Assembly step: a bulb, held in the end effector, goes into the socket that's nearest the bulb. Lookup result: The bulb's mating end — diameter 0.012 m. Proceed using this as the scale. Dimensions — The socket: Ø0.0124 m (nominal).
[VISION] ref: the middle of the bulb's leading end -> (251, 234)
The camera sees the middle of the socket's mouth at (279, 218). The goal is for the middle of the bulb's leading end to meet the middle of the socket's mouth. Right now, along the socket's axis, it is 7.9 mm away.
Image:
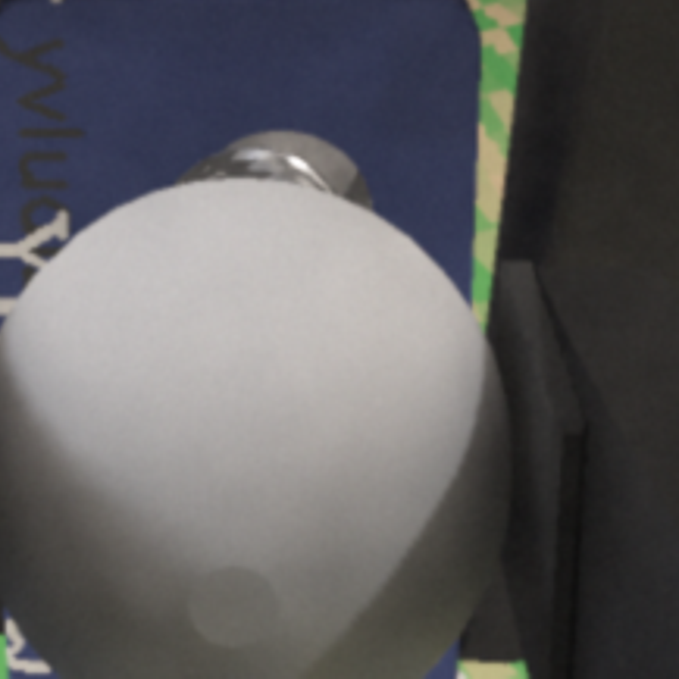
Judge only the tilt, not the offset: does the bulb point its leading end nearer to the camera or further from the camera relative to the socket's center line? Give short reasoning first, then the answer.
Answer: If it were straight, the bulb would be seen about 26° from end-on
It's seen about 22° from end-on
Its back end leans 26 - 22 = 4° nearer to the camera, so its leading end points further from the camera
Answer: further

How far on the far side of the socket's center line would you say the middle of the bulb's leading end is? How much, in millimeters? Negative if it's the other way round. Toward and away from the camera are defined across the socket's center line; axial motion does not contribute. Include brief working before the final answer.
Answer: Leading end at (251, 234), socket at (279, 218)
Gap along the axis ≈ 7.9 mm
Pushed straight in, it lands at (250, 182)
Its miss has a component of 37.0 px nearer to the camera
Scale that way ≈ 13.96 px/mm
Offset = 37.0 / 13.96 = 2.7 mm
Answer: -2.7

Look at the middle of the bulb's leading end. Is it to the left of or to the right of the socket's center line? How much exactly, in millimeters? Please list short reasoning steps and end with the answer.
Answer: Leading end at (251, 234), socket at (279, 218)
Gap along the axis ≈ 7.9 mm
Pushed straight in, it lands at (250, 182)
Its miss has a component of 27.7 px to the left
Scale that way ≈ 15.15 px/mm
Offset = 27.7 / 15.15 = 1.8 mm
Answer: left, 1.8 mm

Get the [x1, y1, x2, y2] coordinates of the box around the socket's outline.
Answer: [187, 132, 372, 302]

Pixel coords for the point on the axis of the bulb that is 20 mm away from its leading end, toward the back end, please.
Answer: (244, 383)

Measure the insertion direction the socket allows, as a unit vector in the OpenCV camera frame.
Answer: [0.00, -0.27, 0.96]

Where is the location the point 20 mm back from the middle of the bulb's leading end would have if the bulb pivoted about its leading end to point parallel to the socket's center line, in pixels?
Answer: (254, 409)

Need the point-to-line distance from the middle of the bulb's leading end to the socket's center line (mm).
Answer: 3.2 mm
